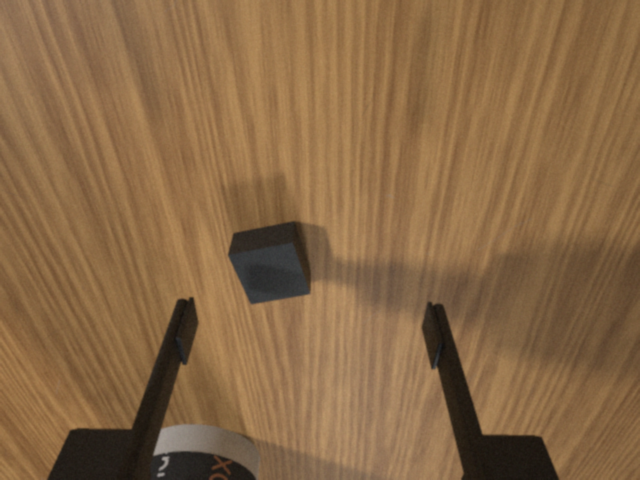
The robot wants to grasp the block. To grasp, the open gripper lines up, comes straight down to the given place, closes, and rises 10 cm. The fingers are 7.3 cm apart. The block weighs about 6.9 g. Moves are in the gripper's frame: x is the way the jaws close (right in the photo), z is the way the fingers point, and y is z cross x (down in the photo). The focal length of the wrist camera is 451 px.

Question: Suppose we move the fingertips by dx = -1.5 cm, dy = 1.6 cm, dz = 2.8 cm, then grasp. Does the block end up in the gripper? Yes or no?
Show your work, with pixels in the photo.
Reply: Open fingertips: (180, 285) and (367, 289)
Their height above the table: 0.6 cm
Way in: clear.
The fingers overlap it by 0.7 cm from their tips.
Width at the pads: 2.4 cm
Once gripped, the pads press on it about 5° from head-on.
Weight: about 6.9 g
Center of mass: (272, 263), 1.1 cm horizontally from the middle of where it's gripped
The pads can hold that.
Answer: Yes
